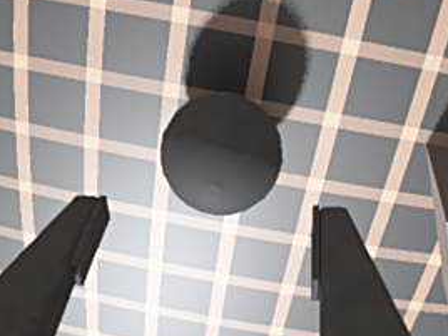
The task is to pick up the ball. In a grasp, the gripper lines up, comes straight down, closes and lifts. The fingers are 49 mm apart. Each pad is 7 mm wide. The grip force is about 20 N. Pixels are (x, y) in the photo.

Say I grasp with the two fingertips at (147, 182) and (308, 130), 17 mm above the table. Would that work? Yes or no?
Yes
